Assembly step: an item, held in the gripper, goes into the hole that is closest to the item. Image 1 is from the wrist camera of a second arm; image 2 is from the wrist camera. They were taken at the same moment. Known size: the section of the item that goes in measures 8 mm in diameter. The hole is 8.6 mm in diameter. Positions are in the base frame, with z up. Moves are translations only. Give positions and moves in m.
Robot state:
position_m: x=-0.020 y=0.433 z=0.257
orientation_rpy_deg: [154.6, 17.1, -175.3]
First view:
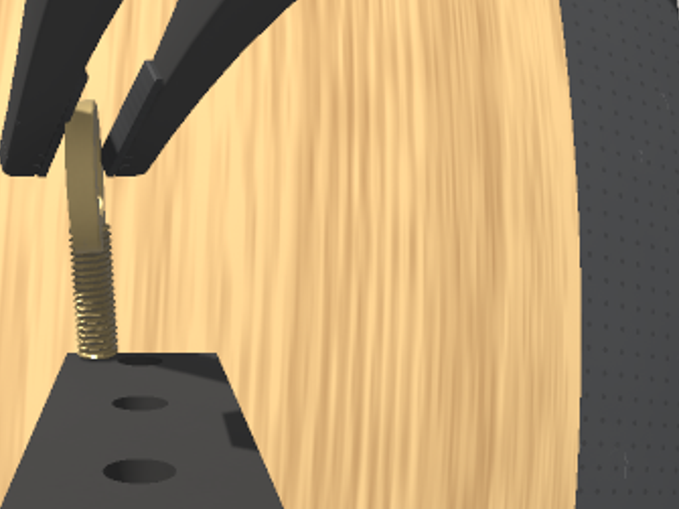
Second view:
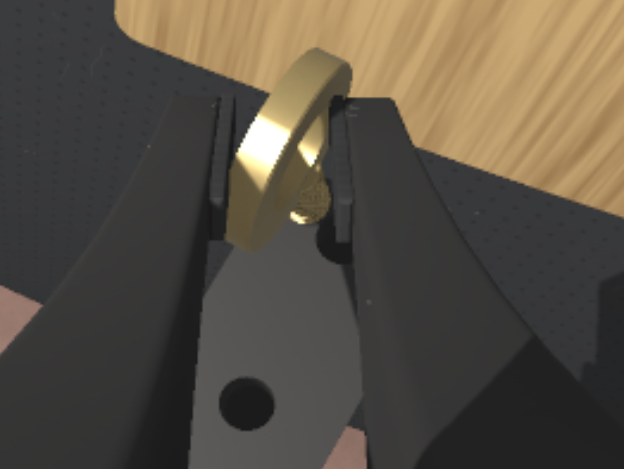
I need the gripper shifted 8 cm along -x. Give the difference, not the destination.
x=-0.080 y=0.000 z=0.000
